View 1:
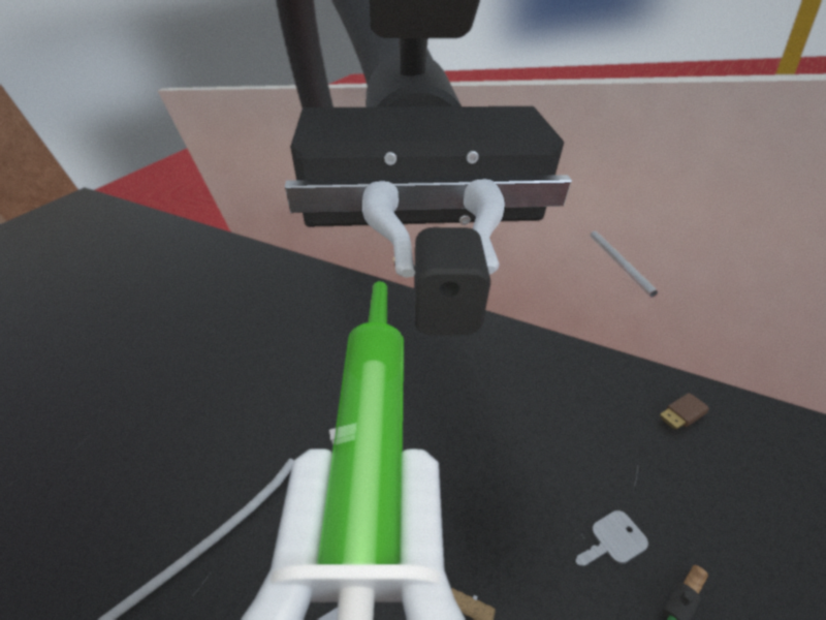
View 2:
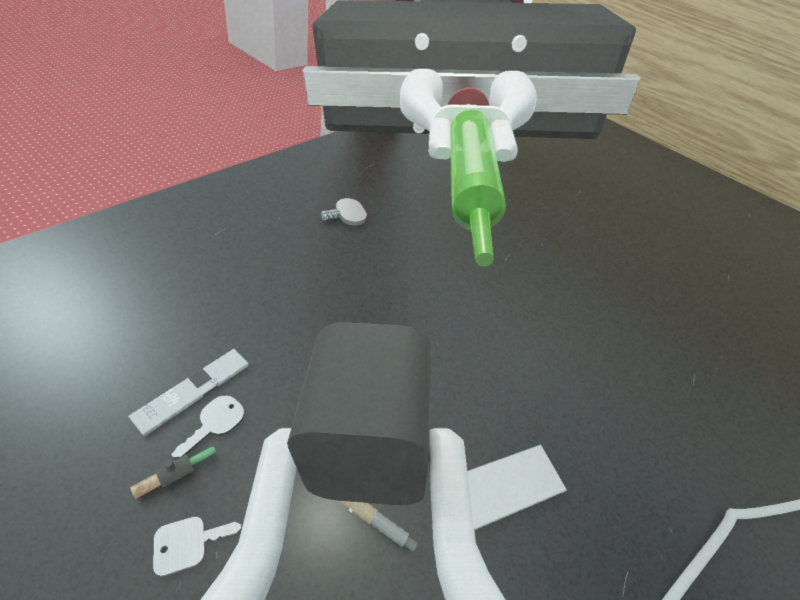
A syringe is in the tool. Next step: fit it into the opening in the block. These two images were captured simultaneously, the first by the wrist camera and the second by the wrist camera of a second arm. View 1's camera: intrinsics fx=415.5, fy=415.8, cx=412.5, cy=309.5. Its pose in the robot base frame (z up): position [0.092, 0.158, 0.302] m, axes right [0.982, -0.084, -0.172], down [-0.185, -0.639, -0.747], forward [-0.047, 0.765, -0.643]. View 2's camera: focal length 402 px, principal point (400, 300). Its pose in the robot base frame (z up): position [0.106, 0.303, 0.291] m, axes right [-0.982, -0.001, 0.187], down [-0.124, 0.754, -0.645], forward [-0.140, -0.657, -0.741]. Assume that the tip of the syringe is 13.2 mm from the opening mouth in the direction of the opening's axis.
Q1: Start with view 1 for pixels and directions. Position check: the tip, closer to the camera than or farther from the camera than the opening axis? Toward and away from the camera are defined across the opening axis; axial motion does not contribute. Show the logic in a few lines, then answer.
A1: View 1: tip at (380, 286), opening at (449, 289)
View 2: tip at (484, 259), opening at (380, 343)
Let g be the gap along the axis, d the offset away from view 1's camera, and s the offset to the right in view 1
s ≈ -19.2 mm
In view 1 it looks -2.7 mm out along the axis: 0.66 g + 0.75 d + 0.09 s = -2.7
In view 2 it looks 19.2 mm out along the axis: 0.78 g - 0.62 d - 0.04 s = 19.2
Solving: g = 13.3 mm, d = -13.0 mm
Answer: closer

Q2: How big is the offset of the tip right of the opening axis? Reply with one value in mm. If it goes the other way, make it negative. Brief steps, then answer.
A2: Tip at (380, 286), opening at (449, 289)
Gap along the axis ≈ 13.2 mm
Pushed straight in, it lands at (382, 256)
Its miss has a component of 66.2 px left
Scale that way ≈ 3.45 px/mm
Offset = 66.2 / 3.45 = 19.2 mm
Answer: -19.2
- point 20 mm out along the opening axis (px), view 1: (455, 338)
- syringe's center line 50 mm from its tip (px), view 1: (365, 479)
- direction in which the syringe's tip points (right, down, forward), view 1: [-0.01, -0.70, 0.72]
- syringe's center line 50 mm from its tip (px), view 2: (472, 150)
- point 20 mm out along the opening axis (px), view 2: (389, 277)
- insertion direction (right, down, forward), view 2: [-0.07, 0.70, -0.71]
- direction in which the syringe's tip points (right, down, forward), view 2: [-0.08, 0.70, -0.71]
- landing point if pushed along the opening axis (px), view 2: (490, 306)

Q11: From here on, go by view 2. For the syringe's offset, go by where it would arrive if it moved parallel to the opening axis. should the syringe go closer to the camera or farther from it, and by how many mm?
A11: farther from the camera, 11.2 mm

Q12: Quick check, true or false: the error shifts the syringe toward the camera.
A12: True
